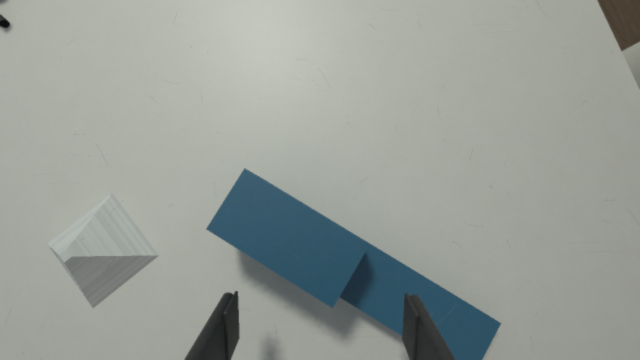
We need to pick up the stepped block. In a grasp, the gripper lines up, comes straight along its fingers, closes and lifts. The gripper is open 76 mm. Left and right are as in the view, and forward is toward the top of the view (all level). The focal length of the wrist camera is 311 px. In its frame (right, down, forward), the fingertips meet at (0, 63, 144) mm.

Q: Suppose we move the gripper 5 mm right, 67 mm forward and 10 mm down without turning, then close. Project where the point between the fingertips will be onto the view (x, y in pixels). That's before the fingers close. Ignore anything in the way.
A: (329, 174)

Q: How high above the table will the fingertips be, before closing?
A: 41 mm

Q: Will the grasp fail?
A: Yes
